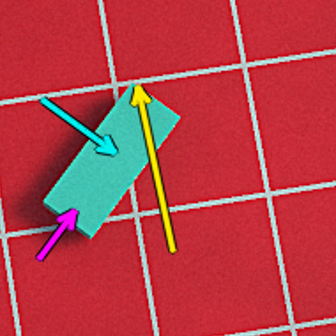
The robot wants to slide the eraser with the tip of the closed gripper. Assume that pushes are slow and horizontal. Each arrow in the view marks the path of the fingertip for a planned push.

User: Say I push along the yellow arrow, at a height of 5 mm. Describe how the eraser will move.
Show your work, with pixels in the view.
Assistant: The push goes from (172, 250) to (138, 88).
In the view, it goes mostly up.
The center of mass is at (110, 162).
The push's line passes right of the center of mass.
Pushing up, right of the center of mass, turns it counterclockwise.
Answer: It slides, and turns counterclockwise by about 30° (seen from above).
